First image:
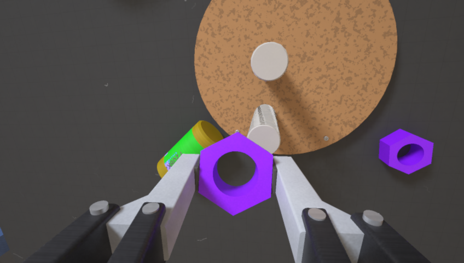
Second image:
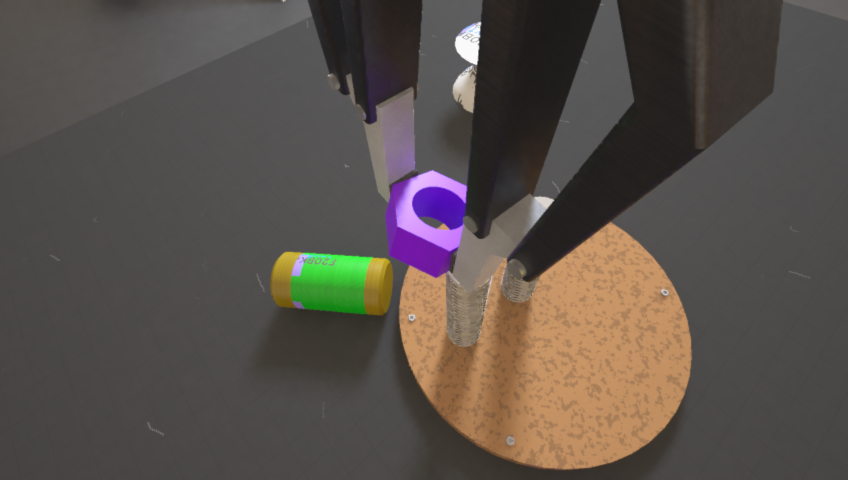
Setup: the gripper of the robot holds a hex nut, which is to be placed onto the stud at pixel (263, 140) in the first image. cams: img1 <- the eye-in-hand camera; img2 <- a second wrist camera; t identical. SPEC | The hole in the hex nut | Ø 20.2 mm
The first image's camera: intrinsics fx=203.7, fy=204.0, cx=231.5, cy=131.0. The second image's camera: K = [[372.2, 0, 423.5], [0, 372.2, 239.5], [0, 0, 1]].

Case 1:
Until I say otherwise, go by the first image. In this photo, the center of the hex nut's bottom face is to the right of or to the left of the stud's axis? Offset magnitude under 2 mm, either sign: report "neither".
left
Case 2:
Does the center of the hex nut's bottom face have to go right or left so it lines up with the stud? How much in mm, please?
right, 12.0 mm
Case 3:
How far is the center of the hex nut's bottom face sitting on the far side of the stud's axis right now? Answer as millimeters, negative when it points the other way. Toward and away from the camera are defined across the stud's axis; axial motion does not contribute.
+11.7
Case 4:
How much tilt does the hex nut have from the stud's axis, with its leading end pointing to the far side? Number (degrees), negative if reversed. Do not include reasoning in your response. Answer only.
+17
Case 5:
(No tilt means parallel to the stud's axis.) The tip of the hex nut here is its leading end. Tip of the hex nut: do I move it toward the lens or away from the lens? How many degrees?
Toward the lens, 17°
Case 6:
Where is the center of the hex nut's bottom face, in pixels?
(236, 166)
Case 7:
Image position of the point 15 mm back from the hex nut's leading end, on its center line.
(235, 173)
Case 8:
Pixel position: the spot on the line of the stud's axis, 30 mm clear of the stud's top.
(262, 163)
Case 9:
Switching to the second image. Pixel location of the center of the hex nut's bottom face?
(428, 236)
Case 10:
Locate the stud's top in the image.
(469, 266)
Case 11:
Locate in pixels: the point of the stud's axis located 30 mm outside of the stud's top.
(473, 223)
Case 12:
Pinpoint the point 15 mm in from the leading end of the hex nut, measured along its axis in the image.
(438, 211)
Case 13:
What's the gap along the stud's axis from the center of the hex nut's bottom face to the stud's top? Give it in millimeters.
16.0 mm
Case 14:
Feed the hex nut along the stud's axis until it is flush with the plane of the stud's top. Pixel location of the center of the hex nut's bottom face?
(430, 258)
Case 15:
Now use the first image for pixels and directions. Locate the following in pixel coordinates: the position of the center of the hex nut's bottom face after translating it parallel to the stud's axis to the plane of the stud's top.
(239, 155)
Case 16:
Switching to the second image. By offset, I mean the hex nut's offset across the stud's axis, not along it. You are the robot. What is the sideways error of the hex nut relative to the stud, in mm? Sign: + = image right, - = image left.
-16.3 mm
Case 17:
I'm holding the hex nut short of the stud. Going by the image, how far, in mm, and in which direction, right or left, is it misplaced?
16.3 mm, left
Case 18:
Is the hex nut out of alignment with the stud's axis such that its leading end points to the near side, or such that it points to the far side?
near side
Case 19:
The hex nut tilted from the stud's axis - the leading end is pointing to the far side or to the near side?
near side
